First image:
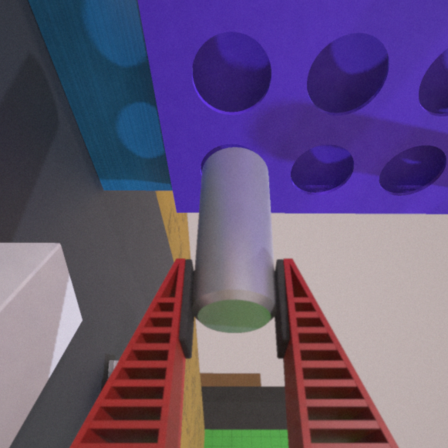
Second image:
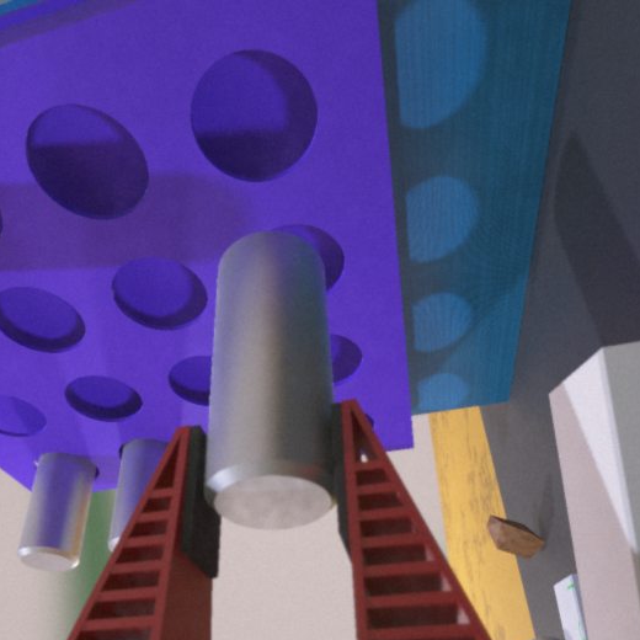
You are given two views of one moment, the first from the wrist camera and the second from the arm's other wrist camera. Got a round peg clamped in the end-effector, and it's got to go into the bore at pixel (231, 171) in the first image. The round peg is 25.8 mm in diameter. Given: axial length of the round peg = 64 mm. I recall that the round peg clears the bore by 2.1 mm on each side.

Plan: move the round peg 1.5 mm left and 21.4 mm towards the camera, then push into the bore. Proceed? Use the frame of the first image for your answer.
No. That move goes the wrong way. Shift the round peg 1.5 mm left and 21.4 mm away from the camera. Then slide it straight in.
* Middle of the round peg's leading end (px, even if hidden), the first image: (235, 172)
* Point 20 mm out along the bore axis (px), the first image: (231, 201)
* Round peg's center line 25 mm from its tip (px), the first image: (234, 220)
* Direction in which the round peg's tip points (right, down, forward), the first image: [0.01, -0.86, 0.51]
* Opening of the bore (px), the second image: (254, 122)
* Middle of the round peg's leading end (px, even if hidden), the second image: (271, 271)
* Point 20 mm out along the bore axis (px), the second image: (253, 172)
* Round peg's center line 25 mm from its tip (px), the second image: (271, 348)
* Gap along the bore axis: 26.4 mm
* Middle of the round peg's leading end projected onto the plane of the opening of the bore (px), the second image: (271, 203)
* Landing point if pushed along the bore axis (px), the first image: (235, 130)
